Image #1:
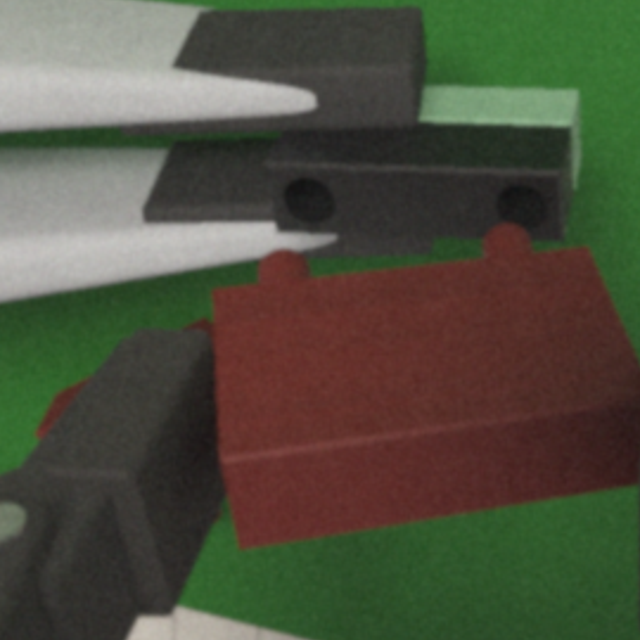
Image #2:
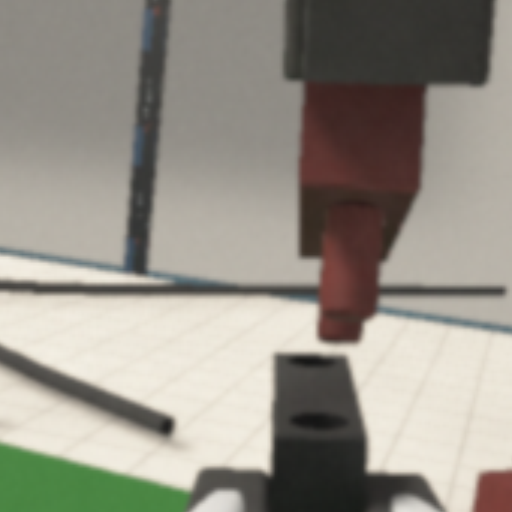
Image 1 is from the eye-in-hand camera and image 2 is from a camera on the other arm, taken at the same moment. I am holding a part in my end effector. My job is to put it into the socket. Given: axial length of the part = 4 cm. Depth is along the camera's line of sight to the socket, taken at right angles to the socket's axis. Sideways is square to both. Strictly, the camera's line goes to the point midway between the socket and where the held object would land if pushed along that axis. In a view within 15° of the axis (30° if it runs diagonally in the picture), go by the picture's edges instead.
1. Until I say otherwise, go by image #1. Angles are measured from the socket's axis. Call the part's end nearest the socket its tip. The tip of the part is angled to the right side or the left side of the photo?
It is angled to the left side.

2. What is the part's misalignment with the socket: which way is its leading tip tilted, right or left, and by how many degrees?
Left, 18 degrees

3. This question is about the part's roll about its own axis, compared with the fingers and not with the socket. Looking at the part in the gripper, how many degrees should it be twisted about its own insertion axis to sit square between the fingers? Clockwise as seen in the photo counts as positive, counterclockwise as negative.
-2°

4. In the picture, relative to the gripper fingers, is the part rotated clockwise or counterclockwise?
It's rotated clockwise.

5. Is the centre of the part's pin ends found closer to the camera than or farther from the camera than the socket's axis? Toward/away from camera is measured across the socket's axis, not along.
Farther

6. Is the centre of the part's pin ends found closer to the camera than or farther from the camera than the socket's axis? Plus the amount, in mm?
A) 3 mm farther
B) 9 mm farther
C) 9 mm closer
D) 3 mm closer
A
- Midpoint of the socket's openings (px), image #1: [415, 204]
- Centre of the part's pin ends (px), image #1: [396, 254]
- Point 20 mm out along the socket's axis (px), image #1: [381, 294]
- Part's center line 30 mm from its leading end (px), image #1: [435, 412]
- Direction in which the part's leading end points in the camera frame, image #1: [-0.28, -0.60, 0.75]
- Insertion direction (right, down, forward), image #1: [0.04, -0.60, 0.80]
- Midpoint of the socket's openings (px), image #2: [315, 388]
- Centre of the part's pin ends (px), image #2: [343, 332]
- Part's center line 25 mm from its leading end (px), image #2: [356, 111]
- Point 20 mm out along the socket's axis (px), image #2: [322, 212]
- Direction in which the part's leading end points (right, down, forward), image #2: [-0.06, 1.00, -0.02]
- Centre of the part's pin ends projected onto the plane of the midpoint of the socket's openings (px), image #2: [340, 391]
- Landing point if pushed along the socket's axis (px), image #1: [408, 224]

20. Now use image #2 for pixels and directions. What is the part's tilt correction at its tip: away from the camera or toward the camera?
The tip needs 19° away from the camera.
